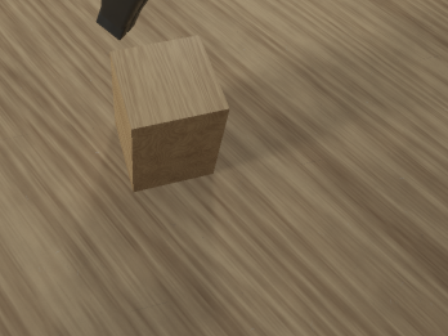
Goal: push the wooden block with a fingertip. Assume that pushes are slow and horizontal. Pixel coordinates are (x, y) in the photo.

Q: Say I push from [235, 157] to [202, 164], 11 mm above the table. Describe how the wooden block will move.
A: It slides, and turns clockwise by about 15° (seen from above).
